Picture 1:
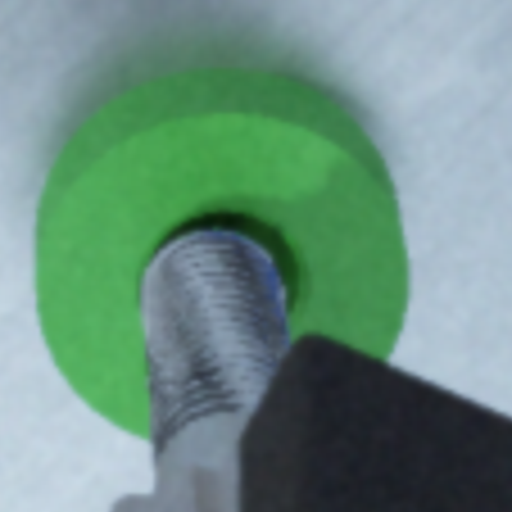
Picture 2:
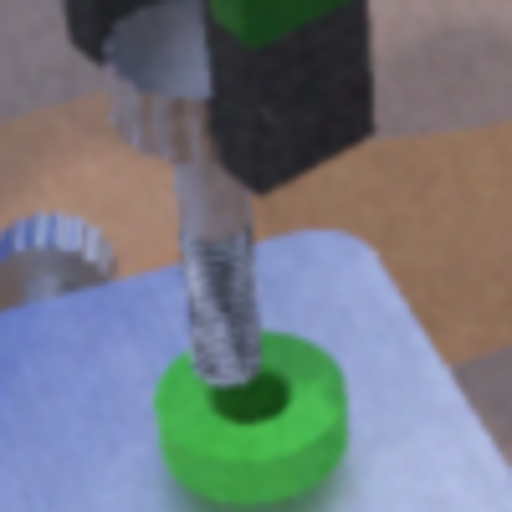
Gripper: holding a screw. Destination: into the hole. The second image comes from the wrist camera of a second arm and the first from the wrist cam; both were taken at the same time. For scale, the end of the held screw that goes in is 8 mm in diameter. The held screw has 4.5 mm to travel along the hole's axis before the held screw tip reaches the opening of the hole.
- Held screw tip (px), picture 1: (211, 290)
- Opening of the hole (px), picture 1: (223, 286)
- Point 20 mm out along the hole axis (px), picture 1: (240, 463)
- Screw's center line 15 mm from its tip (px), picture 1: (226, 428)
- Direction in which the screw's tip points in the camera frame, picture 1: [-0.07, -0.32, 0.95]
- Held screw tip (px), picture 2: (227, 363)
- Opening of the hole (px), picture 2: (250, 393)
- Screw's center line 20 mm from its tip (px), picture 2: (215, 219)
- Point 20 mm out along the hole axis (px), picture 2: (235, 253)
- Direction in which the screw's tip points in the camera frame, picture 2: [0.05, 0.79, 0.61]
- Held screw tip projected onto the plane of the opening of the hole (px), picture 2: (230, 393)
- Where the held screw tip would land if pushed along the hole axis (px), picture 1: (208, 254)

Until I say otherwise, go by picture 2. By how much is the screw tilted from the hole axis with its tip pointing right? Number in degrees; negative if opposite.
-1

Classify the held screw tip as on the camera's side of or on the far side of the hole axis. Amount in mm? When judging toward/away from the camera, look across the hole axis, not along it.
0.4 mm to the far side
